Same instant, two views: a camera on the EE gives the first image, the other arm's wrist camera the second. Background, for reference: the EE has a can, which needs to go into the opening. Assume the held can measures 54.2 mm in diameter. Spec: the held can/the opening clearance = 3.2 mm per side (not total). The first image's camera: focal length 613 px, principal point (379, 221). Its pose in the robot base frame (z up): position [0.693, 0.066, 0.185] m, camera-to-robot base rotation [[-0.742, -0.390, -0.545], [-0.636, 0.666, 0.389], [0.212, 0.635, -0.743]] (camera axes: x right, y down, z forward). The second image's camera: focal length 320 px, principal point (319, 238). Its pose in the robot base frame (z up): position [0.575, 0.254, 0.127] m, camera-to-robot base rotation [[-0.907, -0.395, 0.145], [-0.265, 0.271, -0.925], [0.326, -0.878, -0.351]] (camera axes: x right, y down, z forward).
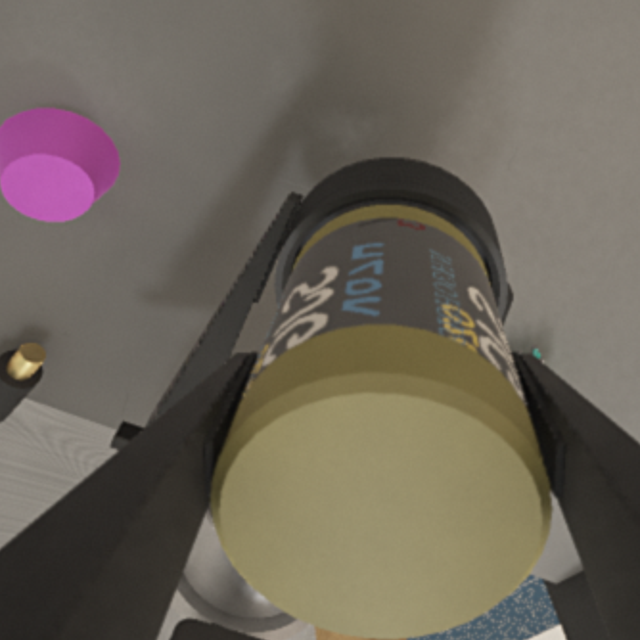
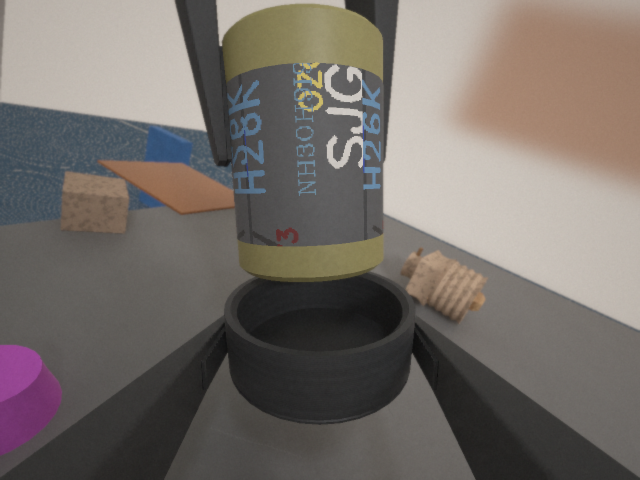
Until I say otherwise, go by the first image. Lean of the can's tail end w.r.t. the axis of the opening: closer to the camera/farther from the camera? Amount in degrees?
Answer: closer, 7°
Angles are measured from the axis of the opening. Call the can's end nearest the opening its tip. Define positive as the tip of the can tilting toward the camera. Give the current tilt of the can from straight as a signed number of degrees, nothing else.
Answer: -7
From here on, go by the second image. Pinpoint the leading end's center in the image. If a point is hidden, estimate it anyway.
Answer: (311, 262)
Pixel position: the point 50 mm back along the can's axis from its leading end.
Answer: (306, 126)
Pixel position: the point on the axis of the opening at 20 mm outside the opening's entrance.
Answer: (319, 246)
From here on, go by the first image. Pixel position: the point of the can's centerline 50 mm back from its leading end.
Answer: (384, 413)
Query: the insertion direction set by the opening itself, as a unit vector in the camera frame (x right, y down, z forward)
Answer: [0.05, -0.47, 0.88]
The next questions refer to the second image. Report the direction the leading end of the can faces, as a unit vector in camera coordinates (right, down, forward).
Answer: [0.04, 0.99, 0.16]
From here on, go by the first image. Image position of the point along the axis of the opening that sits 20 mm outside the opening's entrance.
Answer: (387, 337)
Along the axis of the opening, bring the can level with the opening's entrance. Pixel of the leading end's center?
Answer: (390, 272)
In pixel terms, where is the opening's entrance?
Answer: (390, 294)
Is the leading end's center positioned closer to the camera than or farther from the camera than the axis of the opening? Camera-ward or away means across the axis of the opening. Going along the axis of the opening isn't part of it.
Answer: closer
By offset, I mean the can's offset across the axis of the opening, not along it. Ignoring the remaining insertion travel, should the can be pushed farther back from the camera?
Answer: Yes.
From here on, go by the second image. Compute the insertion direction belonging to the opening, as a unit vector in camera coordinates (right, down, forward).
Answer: [0.00, 0.96, 0.28]
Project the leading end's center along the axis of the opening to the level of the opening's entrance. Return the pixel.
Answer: (312, 289)
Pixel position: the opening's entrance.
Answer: (319, 297)
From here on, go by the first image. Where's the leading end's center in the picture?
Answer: (389, 295)
